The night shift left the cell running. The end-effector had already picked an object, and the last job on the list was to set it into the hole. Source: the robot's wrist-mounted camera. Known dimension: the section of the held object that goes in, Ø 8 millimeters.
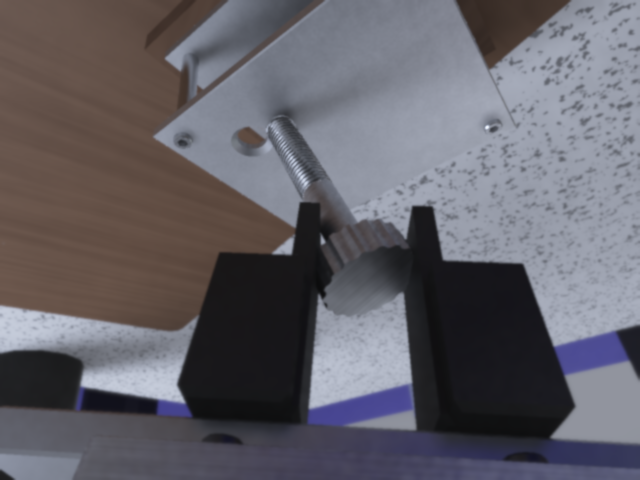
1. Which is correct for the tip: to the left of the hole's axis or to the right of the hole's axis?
Right
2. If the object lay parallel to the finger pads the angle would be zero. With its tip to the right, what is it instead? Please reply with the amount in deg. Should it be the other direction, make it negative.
-25
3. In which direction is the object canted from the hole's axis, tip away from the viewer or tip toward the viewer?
Away
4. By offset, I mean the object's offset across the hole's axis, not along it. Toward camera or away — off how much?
6 mm toward the camera.
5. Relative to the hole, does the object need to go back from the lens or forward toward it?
Back from the lens, 6 mm.
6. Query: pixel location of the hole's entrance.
(252, 141)
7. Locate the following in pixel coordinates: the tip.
(279, 127)
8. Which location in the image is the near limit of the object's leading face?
(278, 115)
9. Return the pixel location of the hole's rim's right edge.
(267, 141)
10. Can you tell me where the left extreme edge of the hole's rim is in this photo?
(237, 142)
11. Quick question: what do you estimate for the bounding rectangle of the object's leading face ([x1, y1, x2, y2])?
[266, 114, 293, 140]
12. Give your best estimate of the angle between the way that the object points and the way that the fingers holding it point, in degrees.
25
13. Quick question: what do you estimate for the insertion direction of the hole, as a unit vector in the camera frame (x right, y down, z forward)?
[-0.10, -0.84, 0.54]
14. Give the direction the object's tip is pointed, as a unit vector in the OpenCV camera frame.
[-0.36, -0.67, 0.65]
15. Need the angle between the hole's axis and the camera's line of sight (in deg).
44
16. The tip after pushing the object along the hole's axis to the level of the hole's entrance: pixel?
(279, 124)
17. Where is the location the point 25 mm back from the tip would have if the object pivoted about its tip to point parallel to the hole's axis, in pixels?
(285, 202)
